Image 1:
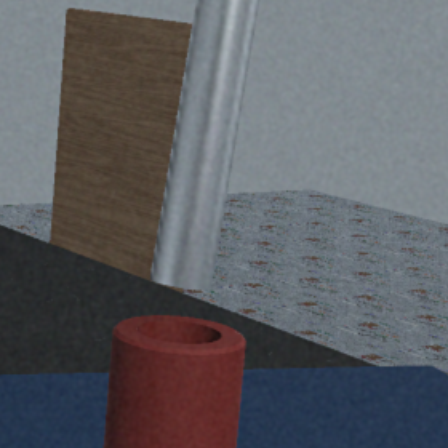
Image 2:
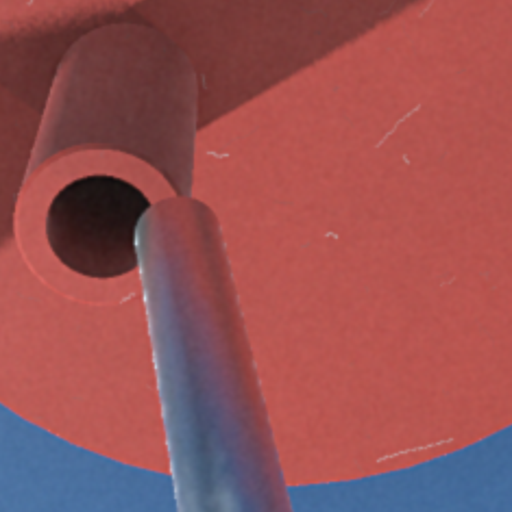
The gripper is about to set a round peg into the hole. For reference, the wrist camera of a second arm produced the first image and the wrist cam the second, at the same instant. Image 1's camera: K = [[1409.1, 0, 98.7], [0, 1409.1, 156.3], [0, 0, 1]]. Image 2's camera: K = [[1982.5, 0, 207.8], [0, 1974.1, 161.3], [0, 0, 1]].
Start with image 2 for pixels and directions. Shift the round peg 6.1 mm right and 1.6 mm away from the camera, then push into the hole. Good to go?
Not yet. That move goes the wrong way. Tilt the round peg's rear end 7° left and 3° towards the camera, pivoting on its tip. Shift the round peg 6.1 mm left and 1.6 mm away from the camera. Then guide it straight in.

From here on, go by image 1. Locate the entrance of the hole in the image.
[179, 331]

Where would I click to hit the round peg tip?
[180, 284]

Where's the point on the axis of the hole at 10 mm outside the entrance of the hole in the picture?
[187, 238]

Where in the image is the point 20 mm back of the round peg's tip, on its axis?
[210, 102]

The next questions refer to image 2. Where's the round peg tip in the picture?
[178, 235]

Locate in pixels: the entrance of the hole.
[101, 227]

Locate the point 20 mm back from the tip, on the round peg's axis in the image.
[204, 361]

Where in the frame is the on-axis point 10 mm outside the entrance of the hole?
[92, 275]

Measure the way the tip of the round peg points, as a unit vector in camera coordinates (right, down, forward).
[-0.10, -0.40, 0.91]

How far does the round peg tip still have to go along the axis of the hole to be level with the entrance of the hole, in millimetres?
3.7 mm

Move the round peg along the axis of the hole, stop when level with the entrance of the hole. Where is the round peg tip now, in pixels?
[179, 218]

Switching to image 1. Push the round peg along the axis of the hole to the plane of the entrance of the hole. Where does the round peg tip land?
[177, 316]
